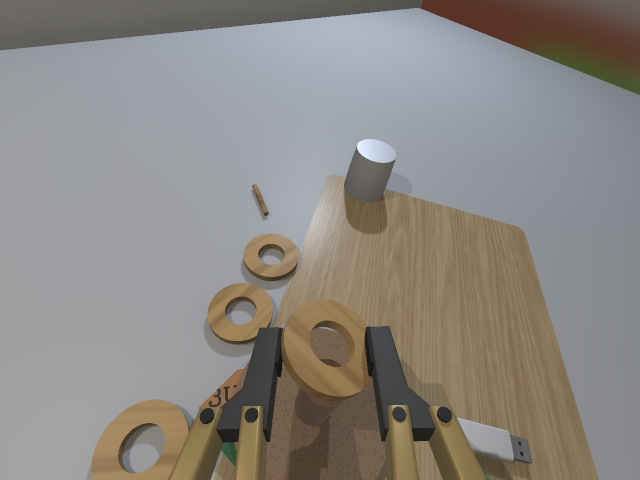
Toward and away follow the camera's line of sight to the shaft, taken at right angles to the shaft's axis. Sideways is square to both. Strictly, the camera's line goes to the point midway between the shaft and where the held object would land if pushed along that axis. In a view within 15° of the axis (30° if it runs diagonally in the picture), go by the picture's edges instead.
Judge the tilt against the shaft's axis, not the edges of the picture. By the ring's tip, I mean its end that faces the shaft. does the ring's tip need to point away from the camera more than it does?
yes
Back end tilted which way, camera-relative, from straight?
Away from the camera.
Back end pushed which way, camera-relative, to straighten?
Toward the camera.
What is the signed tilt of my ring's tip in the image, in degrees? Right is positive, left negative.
-7.1°
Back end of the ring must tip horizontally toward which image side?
Left
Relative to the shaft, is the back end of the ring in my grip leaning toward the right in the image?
Yes
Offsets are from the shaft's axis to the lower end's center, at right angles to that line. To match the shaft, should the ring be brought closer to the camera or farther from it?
Closer
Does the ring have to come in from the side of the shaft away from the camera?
Yes
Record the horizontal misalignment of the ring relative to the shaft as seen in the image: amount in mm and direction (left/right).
6.8 mm left
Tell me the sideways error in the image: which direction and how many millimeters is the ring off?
Left, 6.8 mm
